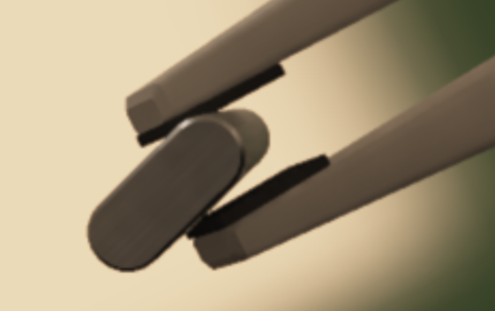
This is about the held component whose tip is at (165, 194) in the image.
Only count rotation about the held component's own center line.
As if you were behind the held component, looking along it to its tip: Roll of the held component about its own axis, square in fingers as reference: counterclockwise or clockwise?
Clockwise
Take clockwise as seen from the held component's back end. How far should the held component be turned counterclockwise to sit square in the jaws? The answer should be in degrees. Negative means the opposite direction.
18
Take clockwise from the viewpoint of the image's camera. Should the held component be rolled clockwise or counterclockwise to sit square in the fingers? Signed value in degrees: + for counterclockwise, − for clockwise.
-18
